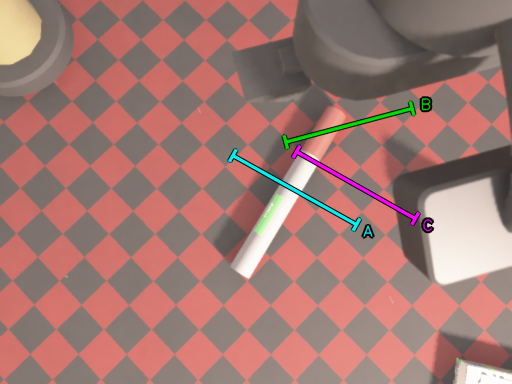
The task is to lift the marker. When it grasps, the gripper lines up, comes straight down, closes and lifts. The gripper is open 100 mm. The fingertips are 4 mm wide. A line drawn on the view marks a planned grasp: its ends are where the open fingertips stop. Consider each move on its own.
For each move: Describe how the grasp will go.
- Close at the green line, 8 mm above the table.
It slips out as the fingers close.
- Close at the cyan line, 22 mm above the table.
The fingers miss it, and close on air.
